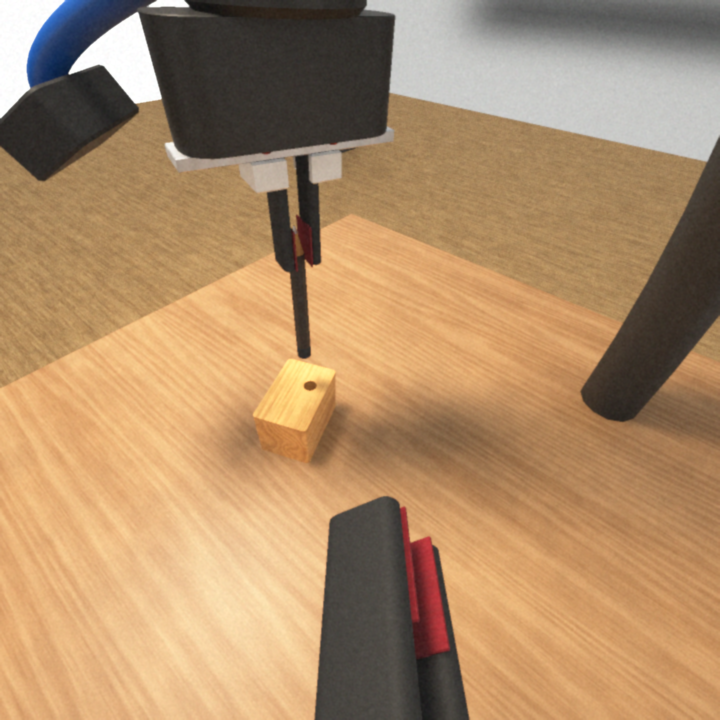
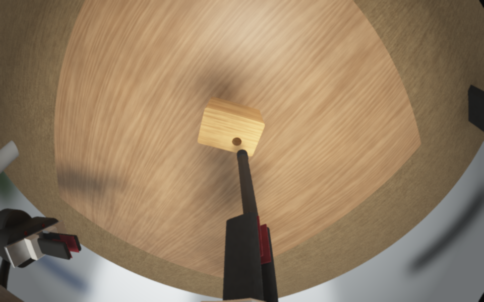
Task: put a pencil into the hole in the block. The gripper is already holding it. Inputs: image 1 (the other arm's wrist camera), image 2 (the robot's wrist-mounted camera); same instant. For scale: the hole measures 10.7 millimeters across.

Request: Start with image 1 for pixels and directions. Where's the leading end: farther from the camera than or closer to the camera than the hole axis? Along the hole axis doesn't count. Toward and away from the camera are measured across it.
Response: Farther
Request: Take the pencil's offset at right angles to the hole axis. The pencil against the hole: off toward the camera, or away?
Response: away
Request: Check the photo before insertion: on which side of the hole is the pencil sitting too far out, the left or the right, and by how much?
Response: The left, 2 mm
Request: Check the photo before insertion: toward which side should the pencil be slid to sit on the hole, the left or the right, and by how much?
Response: The right, 2 mm
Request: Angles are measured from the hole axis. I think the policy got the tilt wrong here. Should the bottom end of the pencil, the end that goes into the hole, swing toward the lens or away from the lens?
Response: away
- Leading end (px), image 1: (304, 355)
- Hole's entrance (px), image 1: (310, 385)
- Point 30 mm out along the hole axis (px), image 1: (308, 359)
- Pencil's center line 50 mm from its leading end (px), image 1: (299, 299)
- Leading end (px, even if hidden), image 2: (242, 153)
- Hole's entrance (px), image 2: (236, 141)
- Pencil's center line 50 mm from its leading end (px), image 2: (247, 190)
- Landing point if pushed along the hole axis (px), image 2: (241, 138)
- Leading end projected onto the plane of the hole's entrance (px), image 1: (306, 380)
